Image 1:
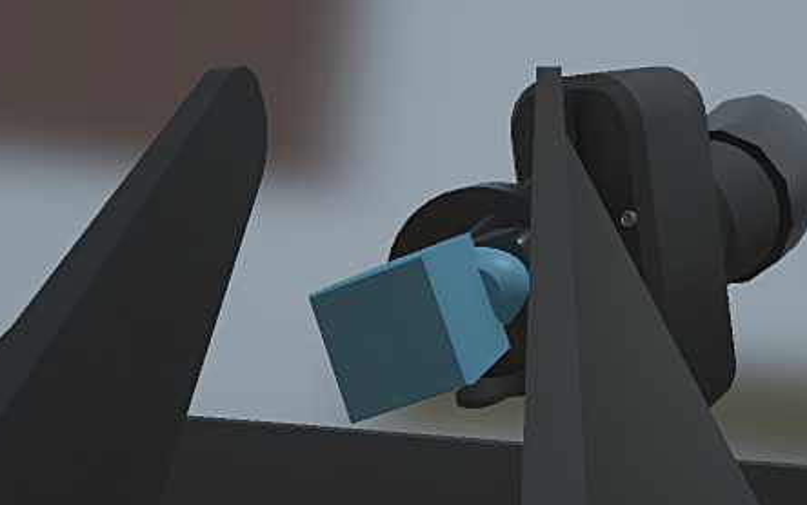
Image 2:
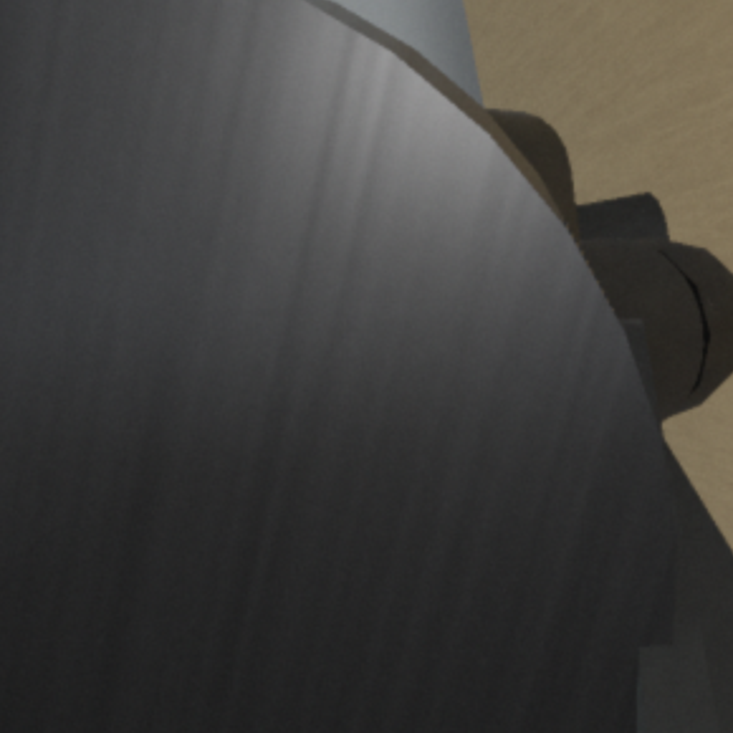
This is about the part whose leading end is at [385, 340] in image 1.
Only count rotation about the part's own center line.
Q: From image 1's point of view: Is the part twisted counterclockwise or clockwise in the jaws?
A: counterclockwise
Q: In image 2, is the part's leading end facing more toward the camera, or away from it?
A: away
